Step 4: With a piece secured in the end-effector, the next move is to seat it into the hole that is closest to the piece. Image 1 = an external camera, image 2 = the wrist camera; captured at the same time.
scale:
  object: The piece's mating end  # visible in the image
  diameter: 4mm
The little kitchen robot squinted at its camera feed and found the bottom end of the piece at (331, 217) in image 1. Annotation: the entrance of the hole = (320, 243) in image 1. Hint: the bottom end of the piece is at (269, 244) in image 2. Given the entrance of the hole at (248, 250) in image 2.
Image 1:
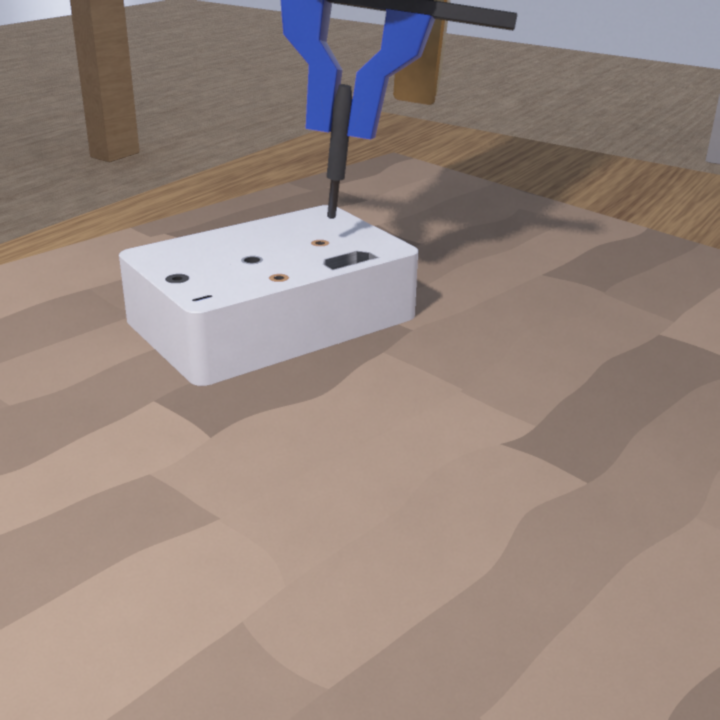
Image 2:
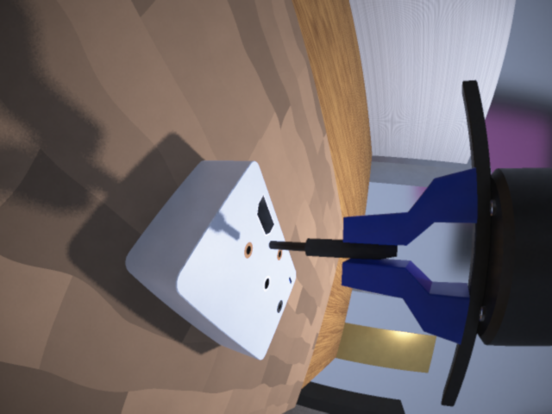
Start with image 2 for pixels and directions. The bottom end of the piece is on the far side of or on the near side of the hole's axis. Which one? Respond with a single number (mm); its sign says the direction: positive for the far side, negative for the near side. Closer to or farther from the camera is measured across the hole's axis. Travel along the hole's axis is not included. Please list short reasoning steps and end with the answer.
Image 2: tip at (269, 244), hole at (248, 250)
Image 1: tip at (331, 217), hole at (320, 243)
Let g be the gap along the axis, d the offset away from image 2's camera, and s the offset downward in image 2
s ≈ -4.4 mm
In image 2 it looks 9.0 mm out along the axis: 0.87 g + 0.48 d + 0.01 s = 9.0
In image 1 it looks 10.7 mm out along the axis: 0.93 g - 0.34 d + 0.16 s = 10.7
Solving: g = 11.5 mm, d = -2.0 mm
=> -2.0

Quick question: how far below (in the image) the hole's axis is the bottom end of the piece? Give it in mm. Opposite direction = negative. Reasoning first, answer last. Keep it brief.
Tip at (269, 244), hole at (248, 250)
Gap along the axis ≈ 11.5 mm
Pushed straight in, it lands at (248, 240)
Its miss has a component of 9.1 px toward the top of the picture
Scale that way ≈ 2.09 px/mm
Offset = 9.1 / 2.09 = 4.4 mm
=> -4.4

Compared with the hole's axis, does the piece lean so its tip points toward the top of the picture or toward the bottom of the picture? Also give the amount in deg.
down, 5 deg
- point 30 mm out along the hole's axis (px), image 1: (319, 175)
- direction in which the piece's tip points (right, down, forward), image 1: [-0.11, 0.86, 0.50]
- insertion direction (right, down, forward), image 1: [-0.02, 0.87, 0.49]
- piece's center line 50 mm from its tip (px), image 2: (383, 250)
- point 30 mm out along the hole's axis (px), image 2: (308, 261)
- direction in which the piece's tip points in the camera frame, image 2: [-0.91, 0.00, 0.42]
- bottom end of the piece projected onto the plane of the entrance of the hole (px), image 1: (331, 243)

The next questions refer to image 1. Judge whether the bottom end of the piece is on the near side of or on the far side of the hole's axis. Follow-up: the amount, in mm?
far side, 0.1 mm
